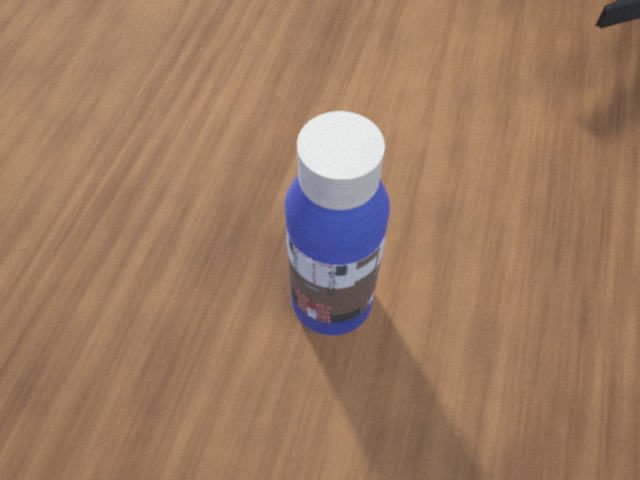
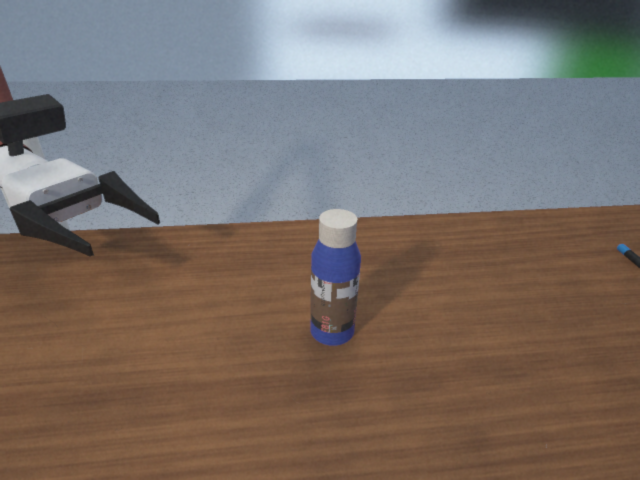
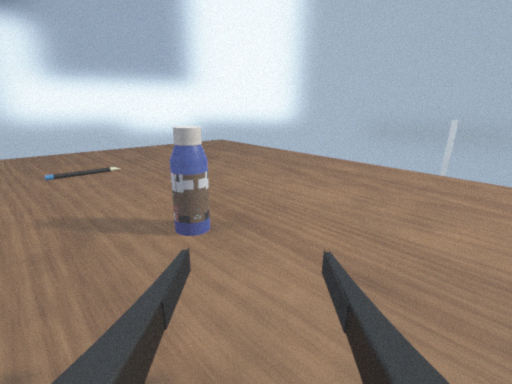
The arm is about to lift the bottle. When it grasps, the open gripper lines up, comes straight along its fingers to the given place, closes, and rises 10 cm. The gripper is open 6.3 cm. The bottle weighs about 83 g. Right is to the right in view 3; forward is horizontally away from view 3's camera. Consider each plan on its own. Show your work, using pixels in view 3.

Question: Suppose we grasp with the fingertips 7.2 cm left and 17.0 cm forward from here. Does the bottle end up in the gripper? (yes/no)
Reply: Open fingertips: (158, 172) and (217, 173)
Their height above the table: 6.6 cm
Way in: clear.
The fingers overlap it by 1.5 cm from their tips.
Width at the pads: 3.7 cm
Once gripped, the pads press on it about 20° from head-on.
Weight: about 83 g
Center of mass: (190, 185)
The pads can hold that.
Answer: yes

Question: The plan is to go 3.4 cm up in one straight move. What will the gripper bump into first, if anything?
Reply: Path of the gripper's tip: (256, 260) to (257, 193)
Height above the table: 6.6 cm to 10.0 cm
Nothing is in the way.
Answer: Nothing

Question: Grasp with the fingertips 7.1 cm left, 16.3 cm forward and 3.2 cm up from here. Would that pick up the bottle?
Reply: Open fingertips: (154, 143) and (217, 144)
Their height above the table: 9.8 cm
Way in: clear.
The fingers overlap it by 0.3 cm from their tips.
They meet a corner or a slope.
That's too steep for friction to hold.
Answer: No.

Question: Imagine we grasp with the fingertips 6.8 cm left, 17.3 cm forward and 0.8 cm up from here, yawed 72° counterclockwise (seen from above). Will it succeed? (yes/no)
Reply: Open fingertips: (175, 170) and (206, 159)
Their height above the table: 7.5 cm
Way in: clear.
The fingers overlap it by 1.5 cm from their tips.
Width at the pads: 3.7 cm
Once gripped, the pads press on it about 10° from head-on.
Weight: about 83 g
Center of mass: (190, 185)
The pads can hold that.
Answer: yes

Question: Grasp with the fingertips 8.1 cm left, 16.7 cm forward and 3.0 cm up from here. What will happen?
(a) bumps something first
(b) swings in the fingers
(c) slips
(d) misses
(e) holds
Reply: Open fingertips: (145, 144) and (207, 145)
Their height above the table: 9.6 cm
Way in: clear.
The fingers overlap it by 0.7 cm from their tips.
They meet a corner or a slope.
That's too steep for friction to hold.
Answer: c
